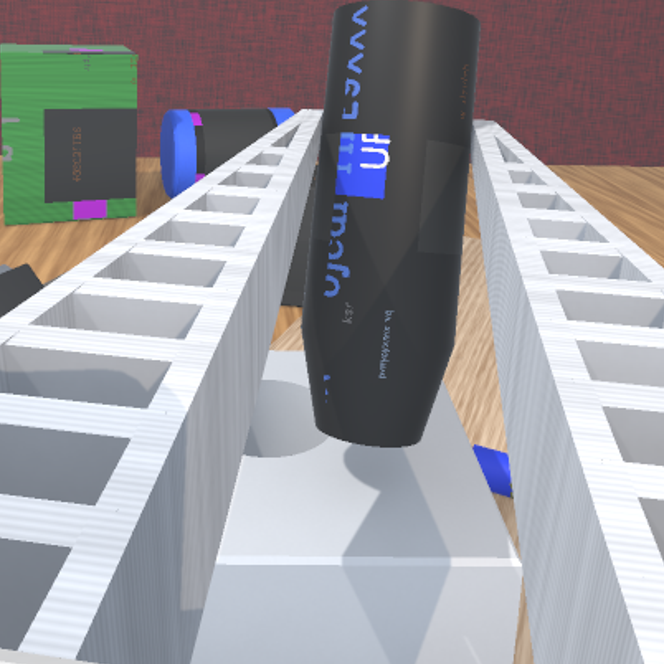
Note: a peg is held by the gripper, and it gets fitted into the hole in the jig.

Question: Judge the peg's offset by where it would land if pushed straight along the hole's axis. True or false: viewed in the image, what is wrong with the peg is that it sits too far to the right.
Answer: True
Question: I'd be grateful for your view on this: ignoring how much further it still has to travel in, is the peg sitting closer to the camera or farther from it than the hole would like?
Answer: closer
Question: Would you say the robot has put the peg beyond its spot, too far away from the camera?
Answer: No
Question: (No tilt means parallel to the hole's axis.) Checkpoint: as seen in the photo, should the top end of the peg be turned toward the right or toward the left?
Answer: left
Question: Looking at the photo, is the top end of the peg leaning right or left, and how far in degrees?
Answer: Right, 3°
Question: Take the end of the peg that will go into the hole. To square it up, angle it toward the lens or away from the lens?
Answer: Away from the lens
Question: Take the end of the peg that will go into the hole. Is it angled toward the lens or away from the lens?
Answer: Toward the lens
